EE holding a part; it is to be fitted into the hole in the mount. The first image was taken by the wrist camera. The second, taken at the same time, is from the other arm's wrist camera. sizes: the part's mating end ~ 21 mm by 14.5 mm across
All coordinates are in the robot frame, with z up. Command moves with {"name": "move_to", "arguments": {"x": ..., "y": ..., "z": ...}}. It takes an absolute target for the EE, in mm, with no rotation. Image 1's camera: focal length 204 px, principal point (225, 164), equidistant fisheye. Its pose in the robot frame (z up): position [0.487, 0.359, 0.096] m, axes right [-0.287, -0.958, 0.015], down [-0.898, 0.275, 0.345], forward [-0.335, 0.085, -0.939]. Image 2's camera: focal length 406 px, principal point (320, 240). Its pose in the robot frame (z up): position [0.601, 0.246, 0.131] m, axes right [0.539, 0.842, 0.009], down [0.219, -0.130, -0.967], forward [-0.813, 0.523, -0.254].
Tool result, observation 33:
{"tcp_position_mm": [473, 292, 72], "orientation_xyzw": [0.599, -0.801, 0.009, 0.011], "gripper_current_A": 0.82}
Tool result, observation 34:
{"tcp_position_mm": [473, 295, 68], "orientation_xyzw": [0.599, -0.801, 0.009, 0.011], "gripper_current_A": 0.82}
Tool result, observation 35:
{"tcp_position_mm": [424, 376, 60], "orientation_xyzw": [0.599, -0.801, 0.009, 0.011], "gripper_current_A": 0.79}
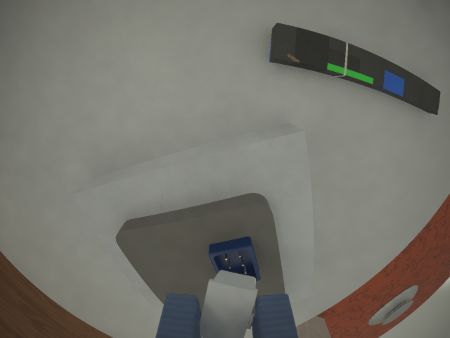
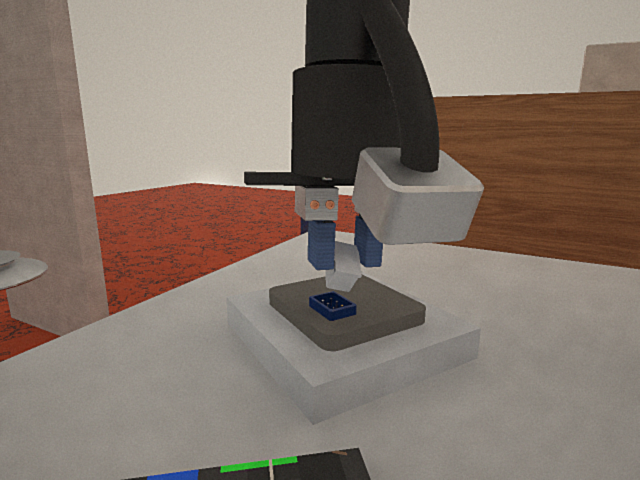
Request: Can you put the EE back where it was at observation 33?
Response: {"name": "move_to", "arguments": {"x": 473, "y": 292, "z": 72}}
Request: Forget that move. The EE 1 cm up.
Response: {"name": "move_to", "arguments": {"x": 424, "y": 376, "z": 70}}
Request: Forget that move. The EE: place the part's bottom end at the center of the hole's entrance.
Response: {"name": "move_to", "arguments": {"x": 423, "y": 374, "z": 45}}
